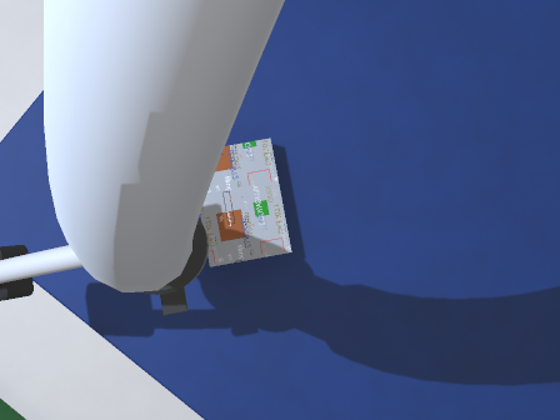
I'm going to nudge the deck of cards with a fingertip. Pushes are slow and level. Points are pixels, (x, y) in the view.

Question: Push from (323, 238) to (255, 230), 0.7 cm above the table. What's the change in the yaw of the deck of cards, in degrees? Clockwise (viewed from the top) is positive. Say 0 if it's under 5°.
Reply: 15
